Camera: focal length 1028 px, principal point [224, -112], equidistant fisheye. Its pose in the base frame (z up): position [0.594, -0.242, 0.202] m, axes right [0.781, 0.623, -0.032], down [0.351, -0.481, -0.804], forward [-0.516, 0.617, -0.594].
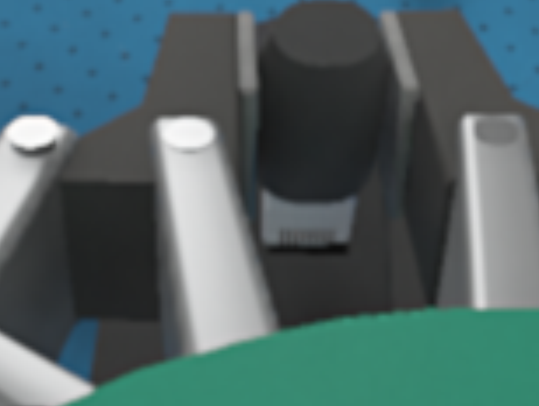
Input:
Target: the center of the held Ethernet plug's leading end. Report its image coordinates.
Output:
[305, 223]
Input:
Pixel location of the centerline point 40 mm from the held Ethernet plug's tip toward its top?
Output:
[326, 38]
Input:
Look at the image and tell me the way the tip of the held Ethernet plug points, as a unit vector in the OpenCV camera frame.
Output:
[0.00, 0.76, 0.64]
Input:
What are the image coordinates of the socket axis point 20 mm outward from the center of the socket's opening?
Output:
[313, 151]
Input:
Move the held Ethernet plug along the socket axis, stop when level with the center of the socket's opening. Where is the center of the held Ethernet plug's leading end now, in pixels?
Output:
[304, 245]
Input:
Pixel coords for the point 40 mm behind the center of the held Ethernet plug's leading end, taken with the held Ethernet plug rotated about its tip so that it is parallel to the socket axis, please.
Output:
[313, 22]
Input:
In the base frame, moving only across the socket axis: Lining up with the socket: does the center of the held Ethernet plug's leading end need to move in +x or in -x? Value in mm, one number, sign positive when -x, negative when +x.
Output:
0.4
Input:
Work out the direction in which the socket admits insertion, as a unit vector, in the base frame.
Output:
[0.00, 0.00, -1.00]
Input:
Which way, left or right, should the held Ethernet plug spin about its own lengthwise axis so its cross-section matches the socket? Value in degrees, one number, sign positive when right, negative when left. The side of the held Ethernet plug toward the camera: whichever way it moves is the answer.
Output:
-4
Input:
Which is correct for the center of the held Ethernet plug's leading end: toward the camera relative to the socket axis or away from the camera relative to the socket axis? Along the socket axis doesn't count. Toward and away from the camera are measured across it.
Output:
toward
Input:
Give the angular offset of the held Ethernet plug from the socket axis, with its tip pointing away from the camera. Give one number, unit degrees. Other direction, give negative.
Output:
3
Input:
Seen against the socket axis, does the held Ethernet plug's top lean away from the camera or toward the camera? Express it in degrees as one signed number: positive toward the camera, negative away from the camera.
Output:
3
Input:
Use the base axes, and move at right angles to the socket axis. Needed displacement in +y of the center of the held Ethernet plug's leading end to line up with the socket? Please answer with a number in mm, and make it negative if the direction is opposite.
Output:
1.9
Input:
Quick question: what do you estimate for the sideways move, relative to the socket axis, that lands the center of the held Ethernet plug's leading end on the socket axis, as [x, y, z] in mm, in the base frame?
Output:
[-0.4, 1.9, 0.0]
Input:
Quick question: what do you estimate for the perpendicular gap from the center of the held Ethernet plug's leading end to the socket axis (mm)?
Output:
1.9 mm
